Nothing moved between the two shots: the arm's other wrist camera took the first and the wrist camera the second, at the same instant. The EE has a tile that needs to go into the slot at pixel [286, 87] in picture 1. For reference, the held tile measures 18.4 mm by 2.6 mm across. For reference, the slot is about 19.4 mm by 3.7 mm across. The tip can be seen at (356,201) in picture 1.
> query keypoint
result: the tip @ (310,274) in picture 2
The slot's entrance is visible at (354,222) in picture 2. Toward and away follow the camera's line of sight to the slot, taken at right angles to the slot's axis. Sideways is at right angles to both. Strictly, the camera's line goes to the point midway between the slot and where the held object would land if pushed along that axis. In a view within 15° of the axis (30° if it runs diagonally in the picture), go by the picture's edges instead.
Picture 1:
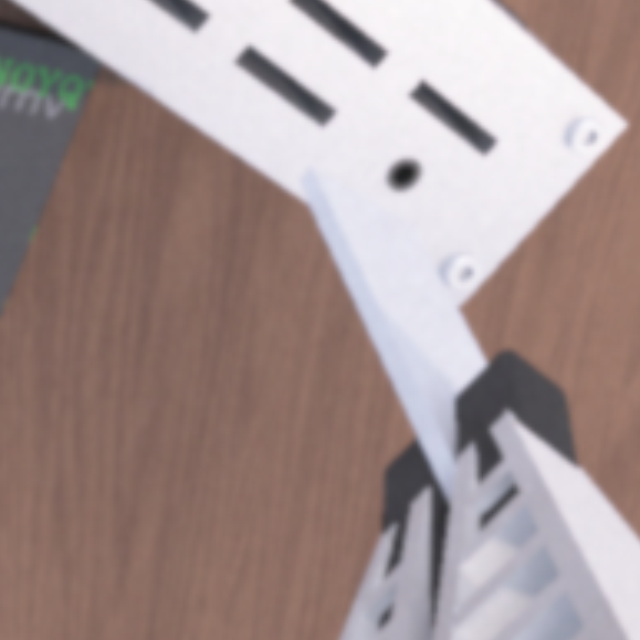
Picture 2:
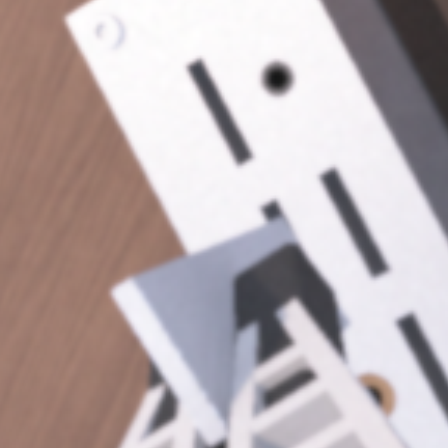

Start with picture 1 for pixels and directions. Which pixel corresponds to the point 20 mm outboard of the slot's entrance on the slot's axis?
(338,153)
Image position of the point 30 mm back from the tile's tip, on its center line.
(430,349)
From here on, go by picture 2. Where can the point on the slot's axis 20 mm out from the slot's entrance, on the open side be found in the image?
(319,239)
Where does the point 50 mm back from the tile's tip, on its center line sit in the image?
(234,322)
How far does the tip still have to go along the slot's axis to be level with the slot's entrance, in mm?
35.2 mm
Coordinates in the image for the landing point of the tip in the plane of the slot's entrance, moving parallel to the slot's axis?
(371,240)
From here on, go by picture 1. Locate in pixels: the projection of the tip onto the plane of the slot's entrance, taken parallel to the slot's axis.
(263,79)
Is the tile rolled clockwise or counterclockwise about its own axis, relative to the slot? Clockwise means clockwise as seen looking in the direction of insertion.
counterclockwise
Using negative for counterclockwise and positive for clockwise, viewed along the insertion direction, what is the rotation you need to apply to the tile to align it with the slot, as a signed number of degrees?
+5°
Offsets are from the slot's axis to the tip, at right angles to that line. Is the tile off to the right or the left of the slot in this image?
The left
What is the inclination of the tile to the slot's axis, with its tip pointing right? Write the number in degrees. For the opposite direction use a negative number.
+7
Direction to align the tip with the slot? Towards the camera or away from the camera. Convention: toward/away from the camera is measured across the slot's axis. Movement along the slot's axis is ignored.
away
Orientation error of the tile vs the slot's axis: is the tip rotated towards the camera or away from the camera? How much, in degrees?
towards, 1°
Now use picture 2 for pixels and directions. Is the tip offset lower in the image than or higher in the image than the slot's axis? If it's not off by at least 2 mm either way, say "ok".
lower
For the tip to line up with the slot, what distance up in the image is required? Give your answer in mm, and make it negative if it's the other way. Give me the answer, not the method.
+3.9
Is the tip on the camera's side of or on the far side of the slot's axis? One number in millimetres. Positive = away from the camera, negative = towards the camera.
-1.2
